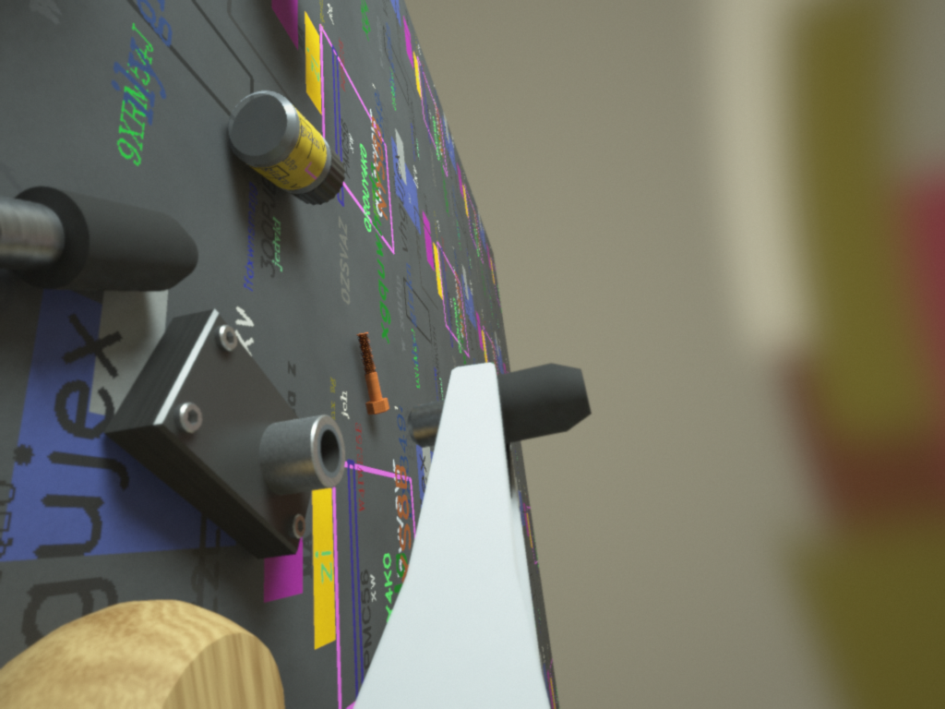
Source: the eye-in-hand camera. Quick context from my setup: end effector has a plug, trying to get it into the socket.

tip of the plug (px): (413, 428)
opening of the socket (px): (330, 450)
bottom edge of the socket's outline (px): (332, 472)
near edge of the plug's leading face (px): (408, 428)
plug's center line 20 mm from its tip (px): (483, 413)
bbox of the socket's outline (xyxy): [319, 429, 339, 472]
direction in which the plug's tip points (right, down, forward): [-0.95, 0.23, 0.21]
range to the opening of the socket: 15.1 cm
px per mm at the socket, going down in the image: 3.7
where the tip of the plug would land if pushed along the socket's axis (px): (333, 440)

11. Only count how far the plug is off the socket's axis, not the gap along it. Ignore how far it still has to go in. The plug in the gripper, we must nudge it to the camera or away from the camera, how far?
To the camera, 2.8 mm.

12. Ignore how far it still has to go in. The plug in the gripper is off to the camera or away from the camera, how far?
Away from the camera, 2.8 mm.

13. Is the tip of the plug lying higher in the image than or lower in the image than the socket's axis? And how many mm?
2.6 mm higher

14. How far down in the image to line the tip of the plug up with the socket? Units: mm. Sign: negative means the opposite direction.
+2.6

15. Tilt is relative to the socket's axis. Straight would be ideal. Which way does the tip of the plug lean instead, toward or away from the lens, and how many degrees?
Away from the lens, 3°

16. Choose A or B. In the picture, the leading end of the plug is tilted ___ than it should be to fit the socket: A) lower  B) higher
A

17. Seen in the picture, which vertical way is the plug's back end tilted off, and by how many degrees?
Up, 3°
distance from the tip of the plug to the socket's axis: 3.8 mm
